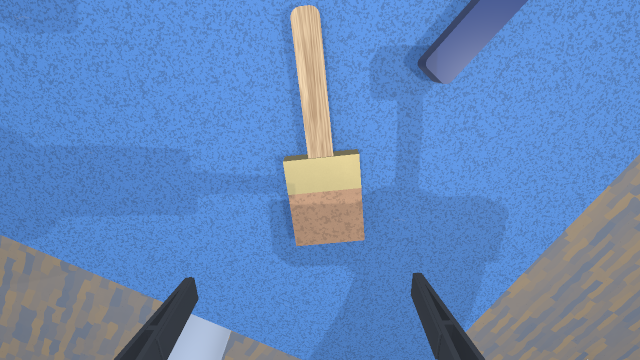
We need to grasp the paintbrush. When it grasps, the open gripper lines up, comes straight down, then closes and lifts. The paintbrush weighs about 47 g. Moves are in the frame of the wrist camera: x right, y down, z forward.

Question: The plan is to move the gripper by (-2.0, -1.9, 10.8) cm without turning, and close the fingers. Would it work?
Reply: No

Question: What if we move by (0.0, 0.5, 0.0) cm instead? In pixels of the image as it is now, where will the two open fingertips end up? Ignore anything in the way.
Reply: (195, 299) and (410, 295)

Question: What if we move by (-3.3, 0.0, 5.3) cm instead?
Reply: (177, 257) and (331, 254)

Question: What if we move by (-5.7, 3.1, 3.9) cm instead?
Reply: (123, 319) and (289, 316)

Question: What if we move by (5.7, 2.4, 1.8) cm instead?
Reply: (325, 324) and (516, 321)
